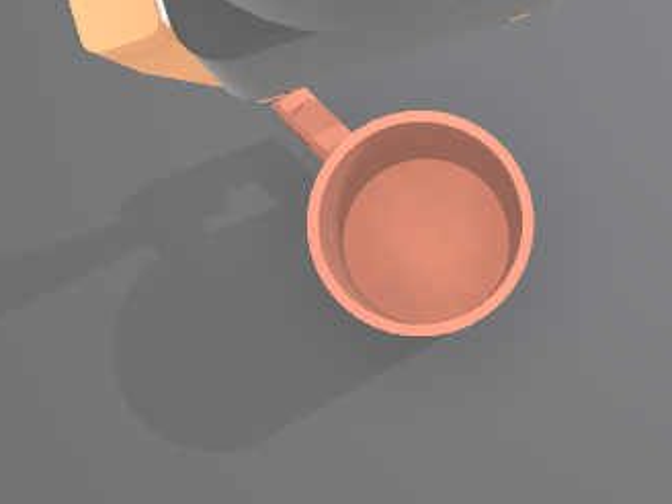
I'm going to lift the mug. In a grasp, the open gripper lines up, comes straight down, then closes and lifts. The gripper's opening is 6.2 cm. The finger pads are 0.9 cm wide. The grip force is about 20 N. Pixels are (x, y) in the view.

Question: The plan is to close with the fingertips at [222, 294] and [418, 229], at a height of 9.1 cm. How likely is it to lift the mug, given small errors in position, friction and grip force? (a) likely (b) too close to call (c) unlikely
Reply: c
